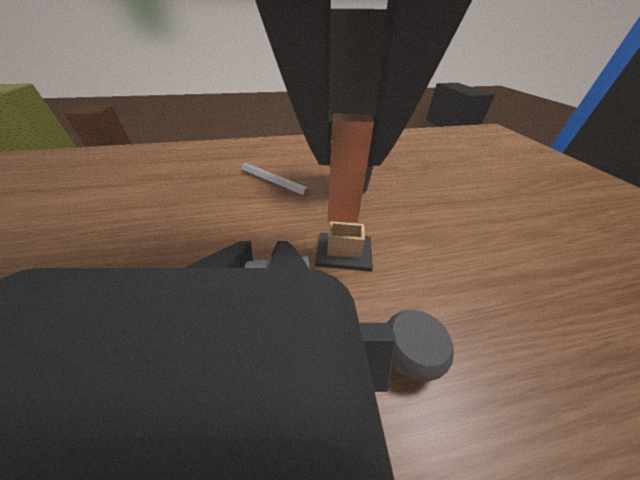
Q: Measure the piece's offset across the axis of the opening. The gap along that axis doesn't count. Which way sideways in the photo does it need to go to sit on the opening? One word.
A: right
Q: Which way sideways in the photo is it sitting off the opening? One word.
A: left
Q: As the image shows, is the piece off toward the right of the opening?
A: No
